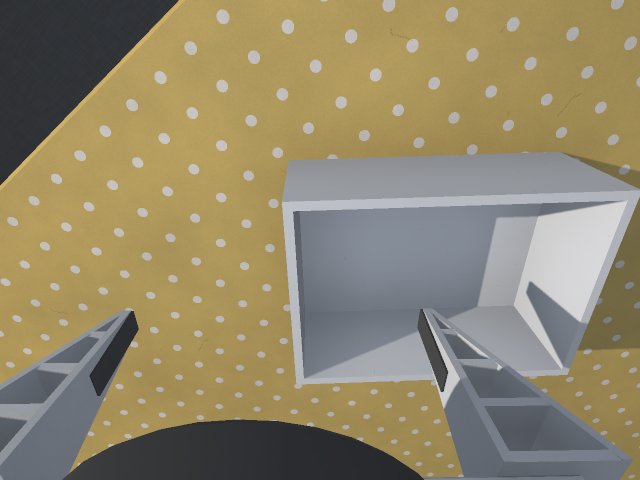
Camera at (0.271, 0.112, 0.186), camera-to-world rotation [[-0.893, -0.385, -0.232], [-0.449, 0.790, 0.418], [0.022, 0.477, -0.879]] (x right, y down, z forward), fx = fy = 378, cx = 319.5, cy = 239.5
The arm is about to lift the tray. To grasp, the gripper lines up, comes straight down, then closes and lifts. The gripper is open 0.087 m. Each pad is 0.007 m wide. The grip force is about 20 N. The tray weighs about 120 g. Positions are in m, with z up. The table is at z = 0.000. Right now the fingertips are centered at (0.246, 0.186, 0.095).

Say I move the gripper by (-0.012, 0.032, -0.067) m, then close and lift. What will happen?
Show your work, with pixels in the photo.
Open fingertips: (197, 284) and (369, 283)
Their height above the table: 0.028 m
Way in: clear.
The fingers overlap it by 0.026 m from their tips.
Width at the pads: 0.003 m
Once gripped, the pads press on it head-on.
Weight: about 120 g
Center of mass: (424, 260), 0.067 m horizontally from the middle of where it's gripped
The pads can hold that.
Answer: It's held firmly, and lifts cleanly.
